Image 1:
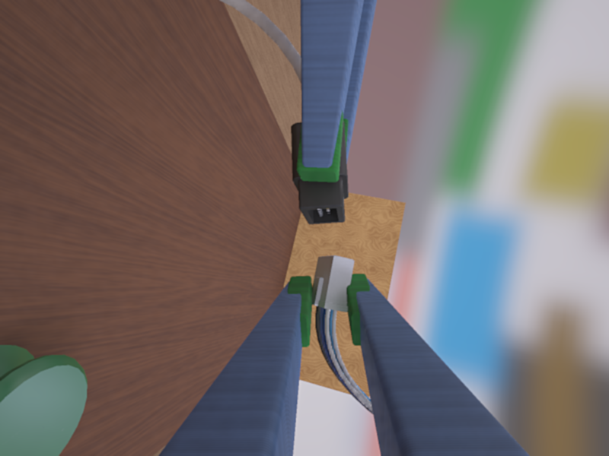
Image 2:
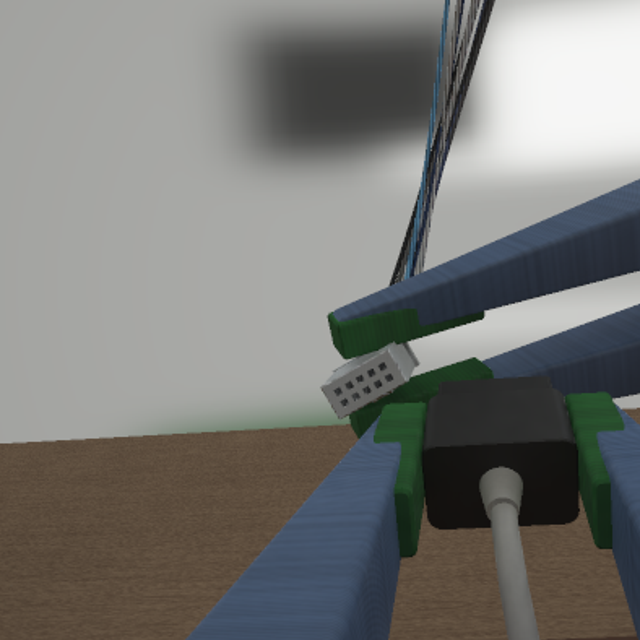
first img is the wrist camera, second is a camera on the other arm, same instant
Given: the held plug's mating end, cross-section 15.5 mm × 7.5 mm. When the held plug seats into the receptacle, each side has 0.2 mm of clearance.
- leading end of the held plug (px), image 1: (335, 258)
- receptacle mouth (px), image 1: (324, 216)
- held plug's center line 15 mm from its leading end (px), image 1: (327, 300)
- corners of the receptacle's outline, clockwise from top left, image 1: (306, 210), (336, 208), (339, 221), (313, 223)
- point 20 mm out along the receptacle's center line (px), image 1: (327, 286)
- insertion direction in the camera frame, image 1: [-0.03, -0.98, 0.21]
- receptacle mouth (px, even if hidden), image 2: (495, 407)
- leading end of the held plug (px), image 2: (363, 384)
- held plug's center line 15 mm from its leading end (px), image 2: (375, 368)
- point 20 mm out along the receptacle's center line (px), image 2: (492, 360)
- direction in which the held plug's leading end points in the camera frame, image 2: [-0.05, 0.09, -0.99]
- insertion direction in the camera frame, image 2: [-0.04, 0.32, -0.95]
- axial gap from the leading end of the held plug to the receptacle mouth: 9 mm
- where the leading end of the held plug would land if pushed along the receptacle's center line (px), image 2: (356, 407)
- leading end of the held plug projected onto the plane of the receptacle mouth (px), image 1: (334, 232)
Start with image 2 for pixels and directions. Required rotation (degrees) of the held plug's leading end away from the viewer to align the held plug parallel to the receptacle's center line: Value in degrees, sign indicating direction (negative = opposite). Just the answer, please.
+13
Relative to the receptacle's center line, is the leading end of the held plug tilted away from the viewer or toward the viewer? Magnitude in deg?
toward, 13 degrees
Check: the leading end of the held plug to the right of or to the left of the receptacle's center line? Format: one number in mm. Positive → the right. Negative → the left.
-25
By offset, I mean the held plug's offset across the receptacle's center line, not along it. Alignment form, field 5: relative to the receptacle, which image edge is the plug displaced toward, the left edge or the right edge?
Left edge
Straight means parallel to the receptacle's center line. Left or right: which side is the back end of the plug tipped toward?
Right
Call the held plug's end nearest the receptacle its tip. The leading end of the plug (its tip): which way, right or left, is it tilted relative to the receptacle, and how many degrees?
Left, 3°
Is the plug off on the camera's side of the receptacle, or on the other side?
the other side
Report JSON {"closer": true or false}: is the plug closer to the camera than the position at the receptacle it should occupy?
{"closer": false}
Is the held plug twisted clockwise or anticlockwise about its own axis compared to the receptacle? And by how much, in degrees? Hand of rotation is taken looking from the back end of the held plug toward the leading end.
clockwise, 26 degrees
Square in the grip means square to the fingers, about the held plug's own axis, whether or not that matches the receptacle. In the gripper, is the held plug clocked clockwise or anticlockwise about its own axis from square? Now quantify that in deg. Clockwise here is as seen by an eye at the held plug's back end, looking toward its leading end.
clockwise, 22 degrees
